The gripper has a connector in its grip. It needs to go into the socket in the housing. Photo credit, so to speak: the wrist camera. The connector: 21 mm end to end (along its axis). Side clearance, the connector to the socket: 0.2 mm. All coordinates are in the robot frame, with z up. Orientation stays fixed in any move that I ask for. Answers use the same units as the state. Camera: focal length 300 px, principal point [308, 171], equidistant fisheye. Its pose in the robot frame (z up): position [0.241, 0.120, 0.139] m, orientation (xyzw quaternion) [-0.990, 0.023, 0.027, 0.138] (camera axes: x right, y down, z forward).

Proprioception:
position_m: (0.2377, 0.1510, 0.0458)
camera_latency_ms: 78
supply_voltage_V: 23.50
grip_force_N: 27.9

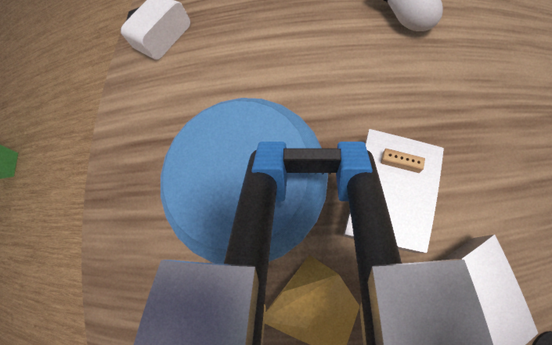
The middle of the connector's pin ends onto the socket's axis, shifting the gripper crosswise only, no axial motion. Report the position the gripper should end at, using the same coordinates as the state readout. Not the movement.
(0.2762, 0.1600, 0.0458)
